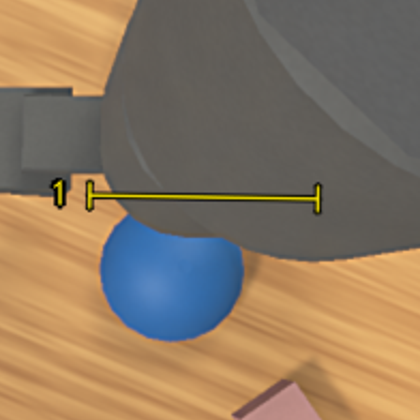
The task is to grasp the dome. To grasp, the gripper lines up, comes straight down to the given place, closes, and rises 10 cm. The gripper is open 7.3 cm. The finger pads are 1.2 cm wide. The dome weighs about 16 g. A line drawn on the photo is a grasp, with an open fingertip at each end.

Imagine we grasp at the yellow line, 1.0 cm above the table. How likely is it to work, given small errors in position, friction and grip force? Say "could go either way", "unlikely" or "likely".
unlikely
